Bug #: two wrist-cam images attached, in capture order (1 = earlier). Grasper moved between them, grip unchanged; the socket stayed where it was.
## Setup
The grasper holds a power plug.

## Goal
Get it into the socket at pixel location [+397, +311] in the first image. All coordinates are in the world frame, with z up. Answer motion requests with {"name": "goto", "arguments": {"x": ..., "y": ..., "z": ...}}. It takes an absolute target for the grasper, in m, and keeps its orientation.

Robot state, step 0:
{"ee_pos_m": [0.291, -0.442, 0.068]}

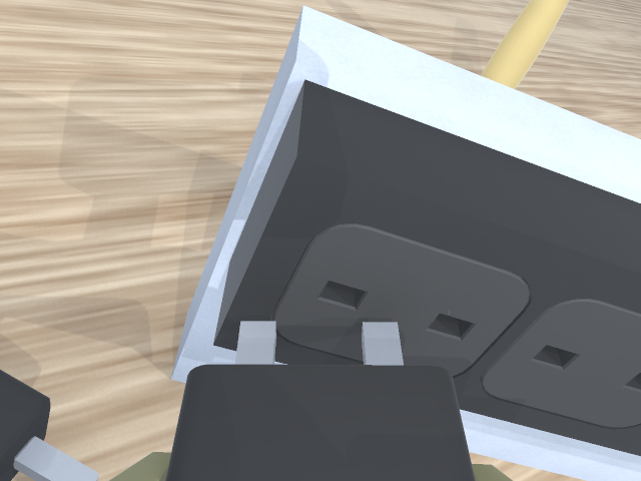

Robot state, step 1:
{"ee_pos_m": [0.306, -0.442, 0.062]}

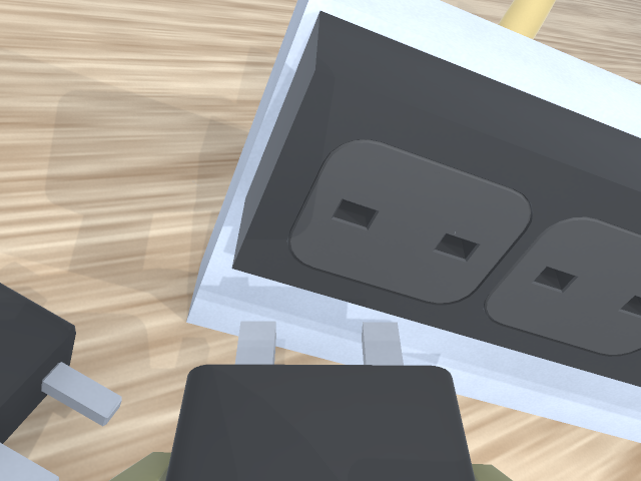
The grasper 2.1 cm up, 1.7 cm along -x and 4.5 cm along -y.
{"name": "goto", "arguments": {"x": 0.289, "y": -0.487, "z": 0.083}}
